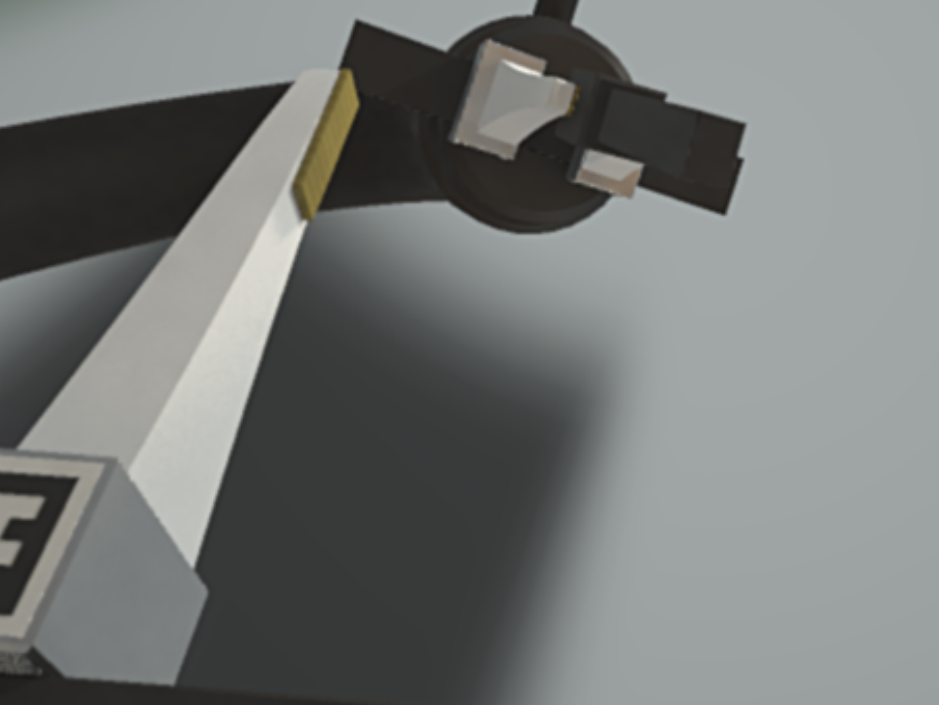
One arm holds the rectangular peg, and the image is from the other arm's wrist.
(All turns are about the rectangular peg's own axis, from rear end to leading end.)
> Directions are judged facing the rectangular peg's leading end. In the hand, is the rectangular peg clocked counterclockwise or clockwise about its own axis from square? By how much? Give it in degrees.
Counterclockwise, 4°
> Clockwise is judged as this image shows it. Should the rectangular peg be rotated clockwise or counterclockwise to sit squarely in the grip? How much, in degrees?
Clockwise, 4°
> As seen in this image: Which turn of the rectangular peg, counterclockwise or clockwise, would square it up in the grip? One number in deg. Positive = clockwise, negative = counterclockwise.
4
